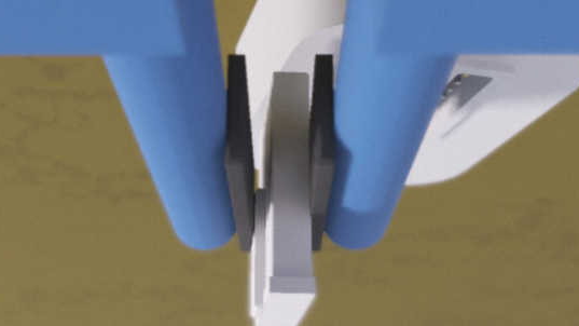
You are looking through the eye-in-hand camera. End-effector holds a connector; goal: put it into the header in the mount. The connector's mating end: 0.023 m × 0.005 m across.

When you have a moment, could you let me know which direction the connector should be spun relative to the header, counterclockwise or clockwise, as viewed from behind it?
Clockwise
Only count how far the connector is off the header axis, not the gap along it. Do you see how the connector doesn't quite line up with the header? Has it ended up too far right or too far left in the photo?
It's ended up too far left.
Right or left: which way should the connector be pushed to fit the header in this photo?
It should be pushed to the right.
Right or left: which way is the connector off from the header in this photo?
It's off to the left.
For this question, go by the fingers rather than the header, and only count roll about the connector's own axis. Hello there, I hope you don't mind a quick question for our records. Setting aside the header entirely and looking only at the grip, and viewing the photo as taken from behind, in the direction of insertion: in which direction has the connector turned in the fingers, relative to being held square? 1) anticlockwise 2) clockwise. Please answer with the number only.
2
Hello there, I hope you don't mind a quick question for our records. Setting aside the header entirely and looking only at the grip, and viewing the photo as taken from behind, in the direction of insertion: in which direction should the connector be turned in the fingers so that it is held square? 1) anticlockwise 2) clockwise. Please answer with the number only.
1
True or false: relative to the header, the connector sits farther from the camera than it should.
False
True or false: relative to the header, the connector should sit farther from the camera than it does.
True
